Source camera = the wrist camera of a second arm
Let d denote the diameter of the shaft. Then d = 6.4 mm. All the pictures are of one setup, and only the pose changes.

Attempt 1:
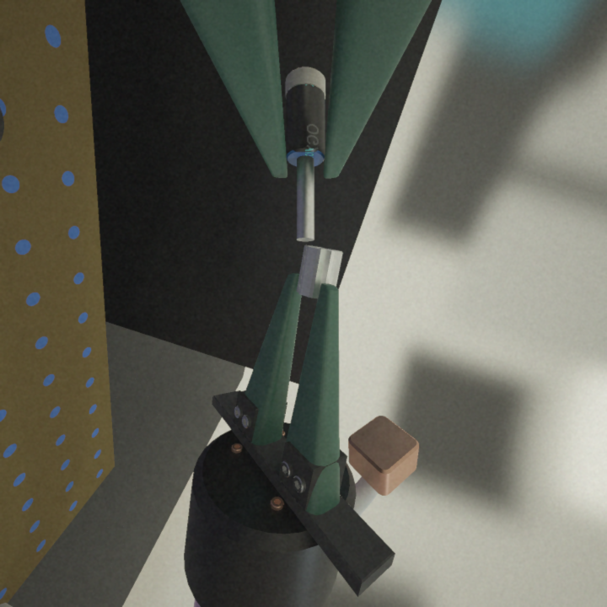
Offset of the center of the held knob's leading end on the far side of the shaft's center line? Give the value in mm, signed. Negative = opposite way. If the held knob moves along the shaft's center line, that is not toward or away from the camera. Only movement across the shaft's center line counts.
5.9

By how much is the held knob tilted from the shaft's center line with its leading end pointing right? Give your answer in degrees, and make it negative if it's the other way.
10

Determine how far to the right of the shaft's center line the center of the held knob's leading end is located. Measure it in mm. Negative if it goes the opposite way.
7.0
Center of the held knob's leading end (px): (324,248)
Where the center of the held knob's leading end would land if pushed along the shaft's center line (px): (324,242)

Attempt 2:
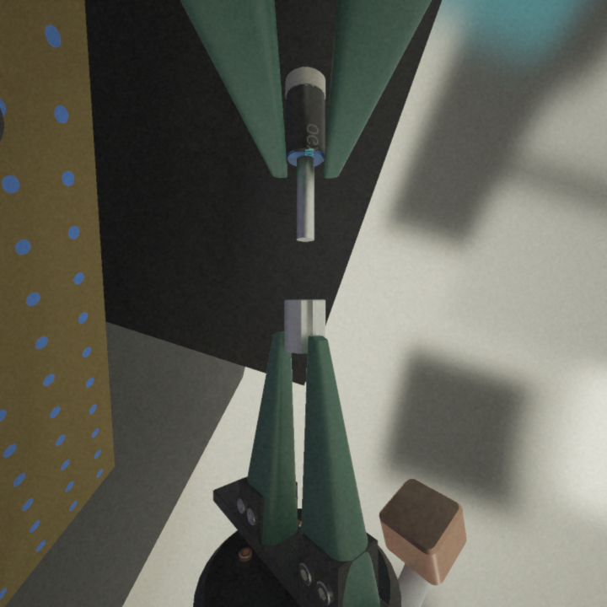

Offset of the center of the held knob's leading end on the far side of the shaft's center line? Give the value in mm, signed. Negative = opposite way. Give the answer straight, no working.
0.0

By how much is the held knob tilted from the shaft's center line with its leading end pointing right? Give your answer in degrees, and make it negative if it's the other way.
0

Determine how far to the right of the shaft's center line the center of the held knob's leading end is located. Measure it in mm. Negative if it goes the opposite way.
0.0
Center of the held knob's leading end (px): (305,299)
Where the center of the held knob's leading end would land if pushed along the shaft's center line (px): (305,239)

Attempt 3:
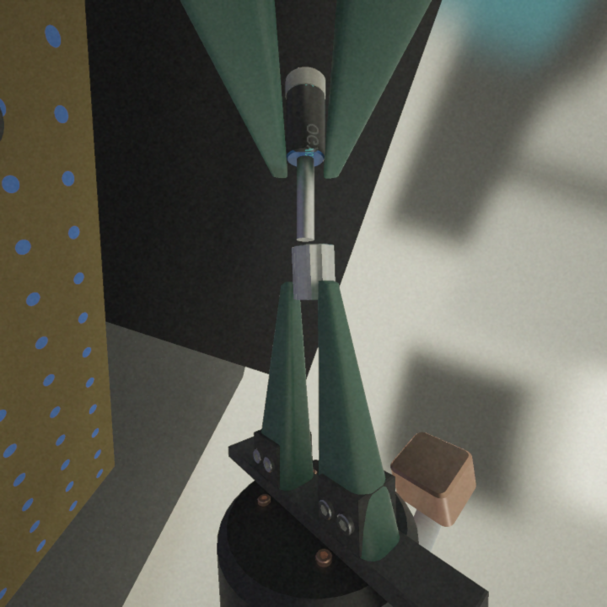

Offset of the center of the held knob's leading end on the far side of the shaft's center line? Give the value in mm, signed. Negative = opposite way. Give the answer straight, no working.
-3.4

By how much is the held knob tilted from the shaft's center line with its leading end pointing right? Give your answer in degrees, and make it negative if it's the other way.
-2

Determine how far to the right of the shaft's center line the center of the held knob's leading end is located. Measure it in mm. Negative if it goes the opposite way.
2.8
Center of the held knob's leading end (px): (313,246)
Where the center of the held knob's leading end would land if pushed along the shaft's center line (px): (313,237)
